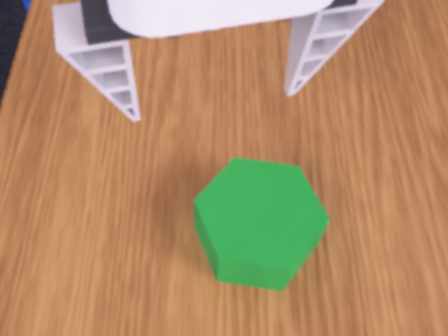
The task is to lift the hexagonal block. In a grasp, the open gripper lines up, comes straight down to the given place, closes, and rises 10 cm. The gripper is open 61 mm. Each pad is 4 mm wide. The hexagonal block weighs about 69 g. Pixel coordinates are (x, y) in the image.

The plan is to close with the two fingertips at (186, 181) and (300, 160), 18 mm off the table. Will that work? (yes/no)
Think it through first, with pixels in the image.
Way in: clear.
The fingers overlap it by 11 mm from their tips.
They meet a corner or a slope.
That's too steep for friction to hold.
Answer: no
